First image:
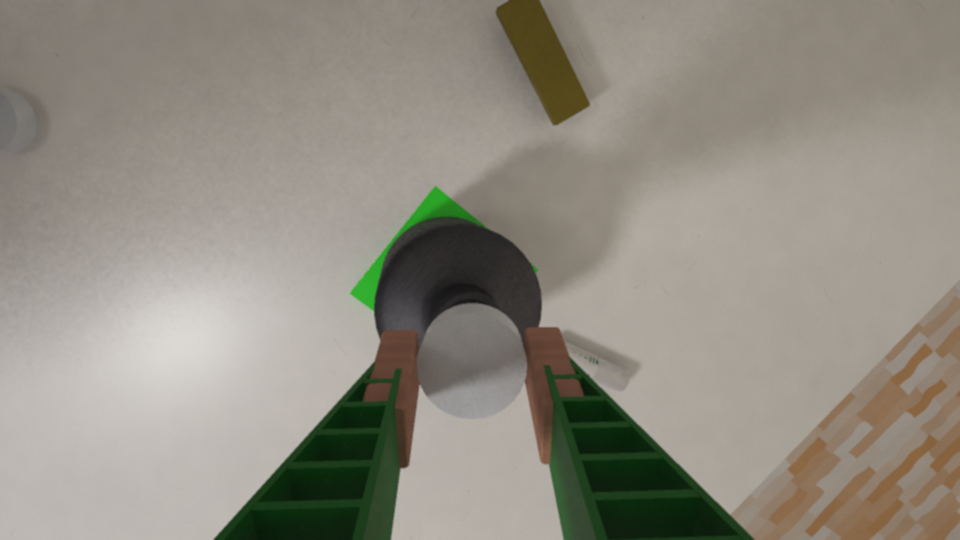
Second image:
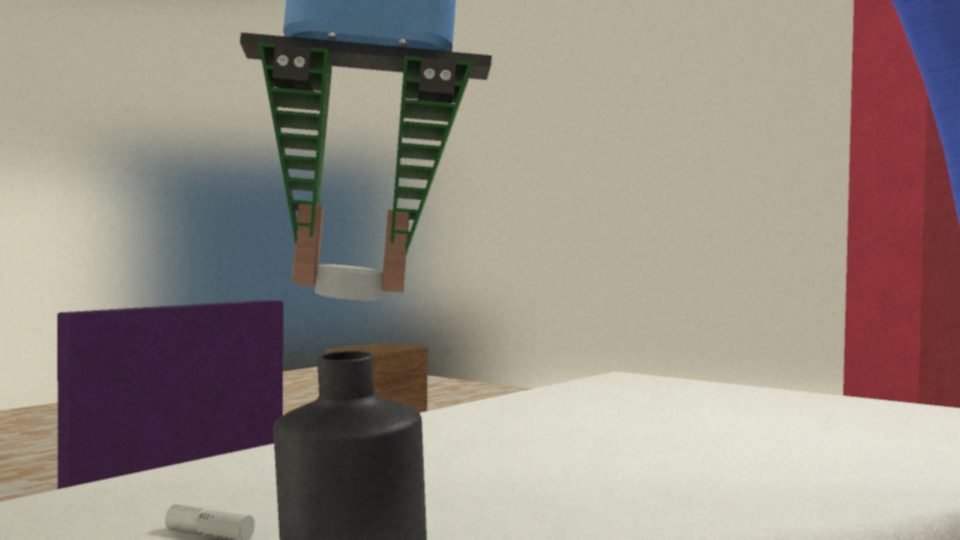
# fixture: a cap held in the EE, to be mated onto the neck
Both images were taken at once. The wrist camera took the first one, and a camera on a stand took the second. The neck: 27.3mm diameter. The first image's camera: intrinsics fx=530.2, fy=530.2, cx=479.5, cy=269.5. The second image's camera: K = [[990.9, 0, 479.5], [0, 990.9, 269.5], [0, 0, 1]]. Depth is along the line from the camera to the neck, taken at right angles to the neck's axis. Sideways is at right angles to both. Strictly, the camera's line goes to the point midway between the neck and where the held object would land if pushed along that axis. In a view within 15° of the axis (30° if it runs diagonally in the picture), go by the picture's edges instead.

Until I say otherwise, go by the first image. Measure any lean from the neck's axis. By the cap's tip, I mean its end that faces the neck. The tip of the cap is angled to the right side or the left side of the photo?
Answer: It is angled to the right side.

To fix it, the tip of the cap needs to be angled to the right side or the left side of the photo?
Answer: It needs to be angled to the left side.
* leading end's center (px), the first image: (472, 352)
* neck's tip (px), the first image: (469, 328)
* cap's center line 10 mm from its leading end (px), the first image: (471, 363)
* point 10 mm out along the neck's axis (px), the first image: (473, 335)
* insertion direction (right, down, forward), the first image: [-0.15, -0.15, 0.98]
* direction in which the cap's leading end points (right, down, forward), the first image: [0.01, -0.16, 0.99]
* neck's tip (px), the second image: (344, 355)
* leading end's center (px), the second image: (347, 295)
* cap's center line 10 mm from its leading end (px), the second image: (350, 275)
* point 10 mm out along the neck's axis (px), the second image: (344, 335)
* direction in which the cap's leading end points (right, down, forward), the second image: [-0.12, 0.99, 0.08]
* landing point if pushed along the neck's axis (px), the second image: (350, 355)
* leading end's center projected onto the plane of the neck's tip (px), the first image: (462, 328)
